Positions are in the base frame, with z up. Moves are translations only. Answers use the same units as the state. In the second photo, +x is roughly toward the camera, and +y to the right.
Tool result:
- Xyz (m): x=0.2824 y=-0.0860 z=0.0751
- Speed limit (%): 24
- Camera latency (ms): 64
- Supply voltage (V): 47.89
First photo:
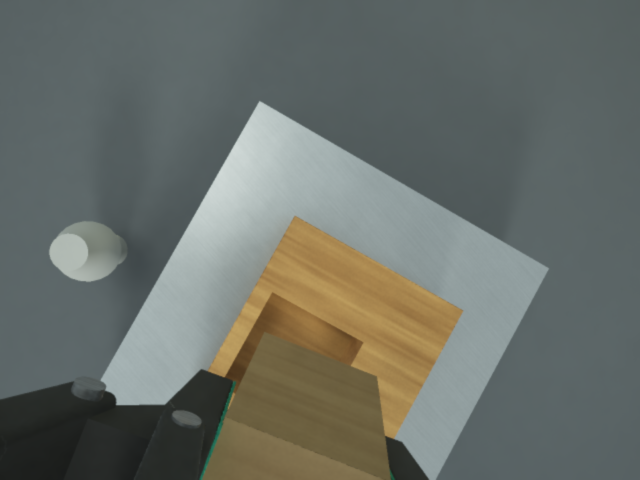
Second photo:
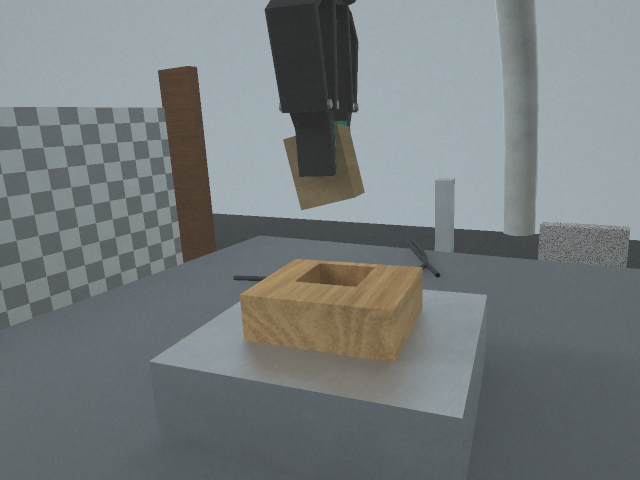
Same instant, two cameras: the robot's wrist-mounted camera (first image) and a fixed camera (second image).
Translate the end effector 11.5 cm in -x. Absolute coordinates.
x=0.1674 y=-0.0860 z=0.0751
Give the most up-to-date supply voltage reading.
47.89 V
